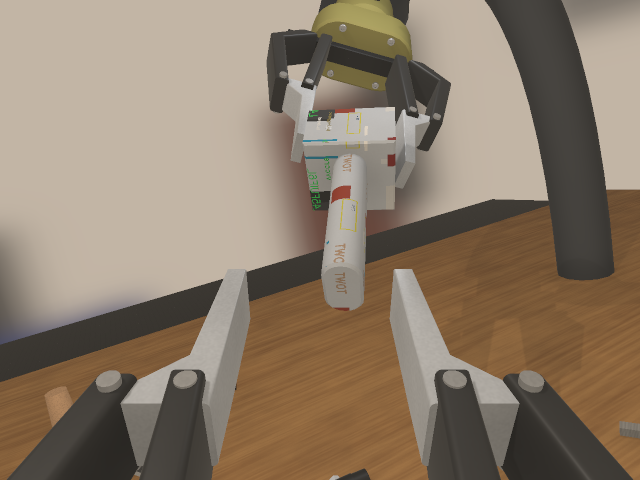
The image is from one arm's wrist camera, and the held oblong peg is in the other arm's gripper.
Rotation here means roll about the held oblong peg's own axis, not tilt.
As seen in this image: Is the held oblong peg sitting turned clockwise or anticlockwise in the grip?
Anticlockwise

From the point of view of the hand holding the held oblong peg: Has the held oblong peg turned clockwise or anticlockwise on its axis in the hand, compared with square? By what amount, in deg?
Clockwise, 19°

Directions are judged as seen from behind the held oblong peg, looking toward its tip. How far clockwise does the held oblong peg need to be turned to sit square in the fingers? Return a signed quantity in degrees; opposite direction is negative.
-19
